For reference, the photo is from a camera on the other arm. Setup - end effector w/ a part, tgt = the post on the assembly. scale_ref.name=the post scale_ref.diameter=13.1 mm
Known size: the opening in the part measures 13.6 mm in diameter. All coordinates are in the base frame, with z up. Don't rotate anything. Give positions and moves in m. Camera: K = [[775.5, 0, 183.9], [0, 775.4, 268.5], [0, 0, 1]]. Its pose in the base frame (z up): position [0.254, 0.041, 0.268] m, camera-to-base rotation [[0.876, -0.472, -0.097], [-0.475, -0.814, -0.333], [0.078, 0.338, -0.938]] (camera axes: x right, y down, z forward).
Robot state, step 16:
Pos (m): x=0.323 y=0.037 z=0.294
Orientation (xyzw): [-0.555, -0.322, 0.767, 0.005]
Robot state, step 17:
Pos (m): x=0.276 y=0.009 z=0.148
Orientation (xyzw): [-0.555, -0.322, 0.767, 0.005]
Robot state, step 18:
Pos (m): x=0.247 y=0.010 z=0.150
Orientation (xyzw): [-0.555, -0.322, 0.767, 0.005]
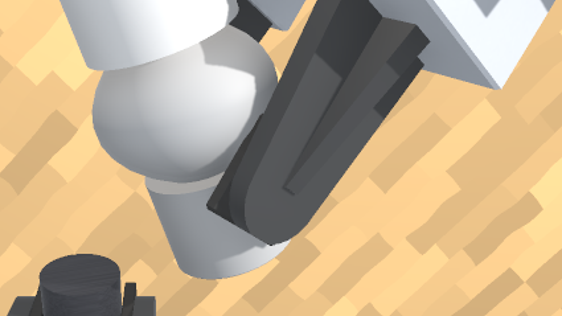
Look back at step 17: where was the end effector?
x=0.276 y=0.009 z=0.148

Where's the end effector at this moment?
x=0.247 y=0.010 z=0.150
